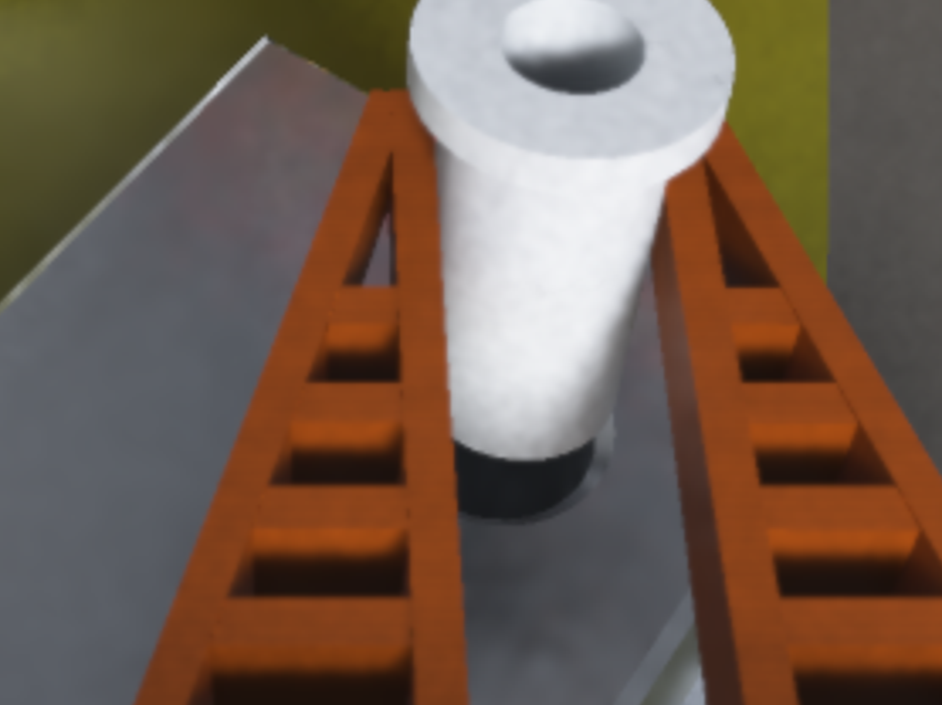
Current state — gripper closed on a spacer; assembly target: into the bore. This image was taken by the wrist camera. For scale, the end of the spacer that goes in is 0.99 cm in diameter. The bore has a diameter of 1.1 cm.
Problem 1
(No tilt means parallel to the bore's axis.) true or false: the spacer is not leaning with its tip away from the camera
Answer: true

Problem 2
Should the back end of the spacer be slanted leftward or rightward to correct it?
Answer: It should be slanted rightward.

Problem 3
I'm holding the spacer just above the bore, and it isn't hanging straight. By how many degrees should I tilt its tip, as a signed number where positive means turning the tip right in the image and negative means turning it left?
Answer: -2°

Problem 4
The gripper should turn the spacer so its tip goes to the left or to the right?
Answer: So the tip goes to the left.

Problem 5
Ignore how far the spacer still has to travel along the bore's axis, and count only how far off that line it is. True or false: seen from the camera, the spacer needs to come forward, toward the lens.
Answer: False

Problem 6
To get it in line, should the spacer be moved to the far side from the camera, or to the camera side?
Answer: To the far side from the camera, 4 mm.

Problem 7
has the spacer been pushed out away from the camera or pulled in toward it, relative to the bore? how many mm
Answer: pulled in toward the camera, 4 mm
